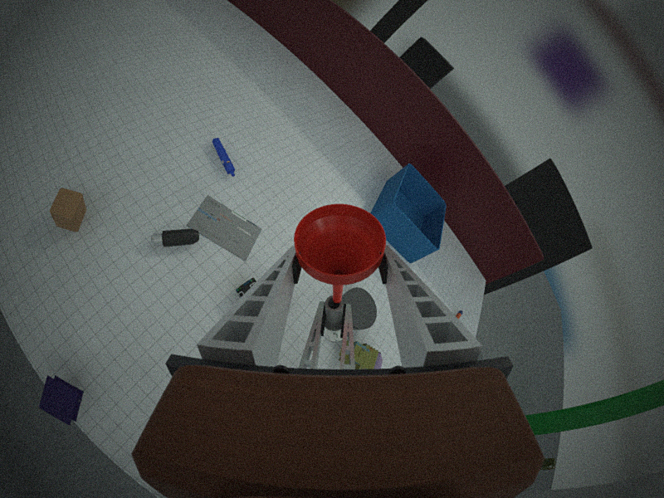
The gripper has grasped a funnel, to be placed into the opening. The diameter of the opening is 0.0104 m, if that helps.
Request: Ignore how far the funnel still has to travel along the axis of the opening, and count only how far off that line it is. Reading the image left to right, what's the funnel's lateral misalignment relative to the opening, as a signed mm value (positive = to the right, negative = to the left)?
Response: +2.9 mm
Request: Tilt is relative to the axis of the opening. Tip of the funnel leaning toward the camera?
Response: Yes
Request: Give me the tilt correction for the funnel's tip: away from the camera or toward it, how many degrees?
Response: Away from the camera, 2°
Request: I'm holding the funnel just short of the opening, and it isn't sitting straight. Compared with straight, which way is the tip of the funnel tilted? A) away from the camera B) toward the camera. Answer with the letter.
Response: B
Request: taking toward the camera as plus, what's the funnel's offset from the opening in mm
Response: -3.5 mm
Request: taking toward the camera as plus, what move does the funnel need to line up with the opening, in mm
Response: +3.5 mm
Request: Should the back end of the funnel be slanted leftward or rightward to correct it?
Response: It should be slanted leftward.
